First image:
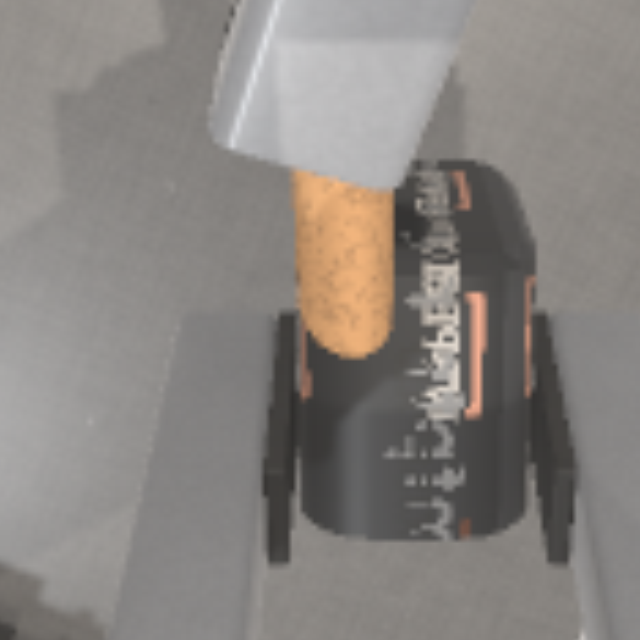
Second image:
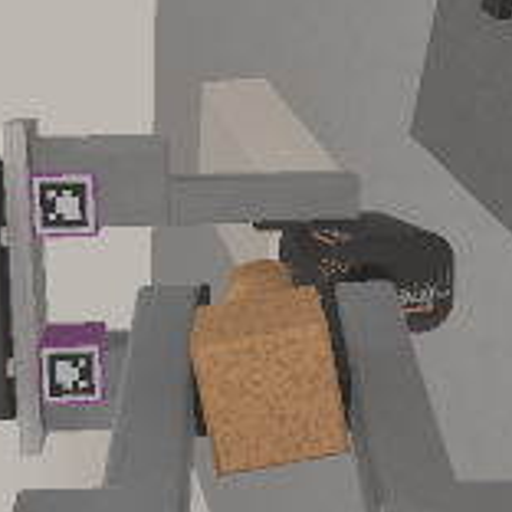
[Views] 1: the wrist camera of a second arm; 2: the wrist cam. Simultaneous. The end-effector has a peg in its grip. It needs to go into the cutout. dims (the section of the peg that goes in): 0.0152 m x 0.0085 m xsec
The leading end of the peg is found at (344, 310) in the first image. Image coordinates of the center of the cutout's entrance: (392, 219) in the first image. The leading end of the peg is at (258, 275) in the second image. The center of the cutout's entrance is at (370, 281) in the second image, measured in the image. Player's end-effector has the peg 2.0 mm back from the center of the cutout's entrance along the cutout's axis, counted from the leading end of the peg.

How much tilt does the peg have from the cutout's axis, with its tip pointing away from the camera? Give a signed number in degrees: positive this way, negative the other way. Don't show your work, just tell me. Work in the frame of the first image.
17
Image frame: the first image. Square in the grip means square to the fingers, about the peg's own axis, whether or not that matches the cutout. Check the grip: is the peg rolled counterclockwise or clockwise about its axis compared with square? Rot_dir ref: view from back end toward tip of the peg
Counterclockwise
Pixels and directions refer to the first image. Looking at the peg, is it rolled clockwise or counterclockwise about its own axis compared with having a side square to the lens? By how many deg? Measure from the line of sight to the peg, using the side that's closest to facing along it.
Counterclockwise, 9 degrees
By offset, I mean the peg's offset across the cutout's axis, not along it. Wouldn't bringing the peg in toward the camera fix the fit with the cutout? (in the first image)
No
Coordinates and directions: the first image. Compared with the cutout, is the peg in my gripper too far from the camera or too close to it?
It's too close to the camera.
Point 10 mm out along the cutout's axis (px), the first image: (393, 135)
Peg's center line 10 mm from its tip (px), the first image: (343, 222)
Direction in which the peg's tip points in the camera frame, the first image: [0.01, 0.84, 0.54]
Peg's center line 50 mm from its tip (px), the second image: (266, 349)
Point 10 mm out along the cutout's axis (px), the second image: (388, 292)
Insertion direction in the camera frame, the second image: [-0.28, -0.13, 0.95]
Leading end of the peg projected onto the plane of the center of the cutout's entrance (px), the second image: (256, 273)
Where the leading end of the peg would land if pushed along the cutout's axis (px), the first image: (345, 330)
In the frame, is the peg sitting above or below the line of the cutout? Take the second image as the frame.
Above
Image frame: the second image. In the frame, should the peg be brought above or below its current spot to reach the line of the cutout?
Below
